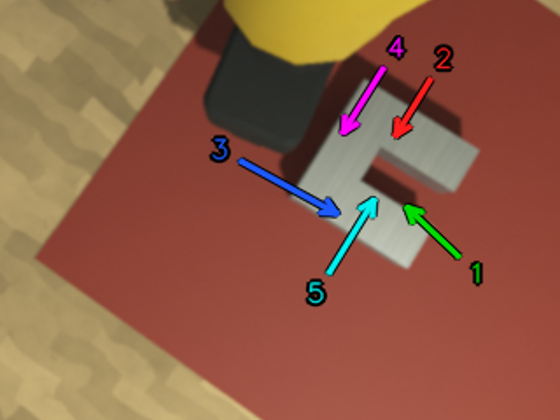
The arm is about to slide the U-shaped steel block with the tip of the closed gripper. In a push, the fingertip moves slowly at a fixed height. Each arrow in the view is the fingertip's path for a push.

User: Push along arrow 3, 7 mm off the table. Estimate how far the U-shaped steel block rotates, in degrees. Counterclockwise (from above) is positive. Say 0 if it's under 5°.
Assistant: 25
